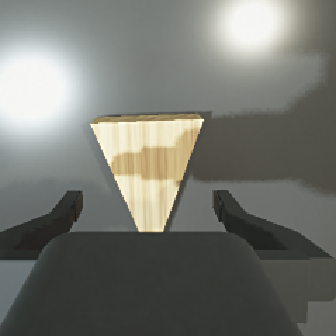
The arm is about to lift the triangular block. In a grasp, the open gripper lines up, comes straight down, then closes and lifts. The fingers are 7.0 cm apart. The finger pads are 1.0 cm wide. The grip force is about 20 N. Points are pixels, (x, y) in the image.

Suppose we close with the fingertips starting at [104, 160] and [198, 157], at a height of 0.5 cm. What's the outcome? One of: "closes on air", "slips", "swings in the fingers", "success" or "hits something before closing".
success
